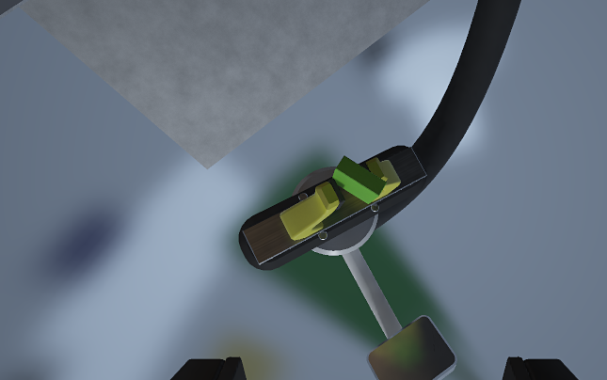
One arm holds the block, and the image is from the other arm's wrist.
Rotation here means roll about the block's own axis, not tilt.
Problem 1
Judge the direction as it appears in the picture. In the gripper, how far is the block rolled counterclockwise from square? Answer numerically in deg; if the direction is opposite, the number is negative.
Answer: +30
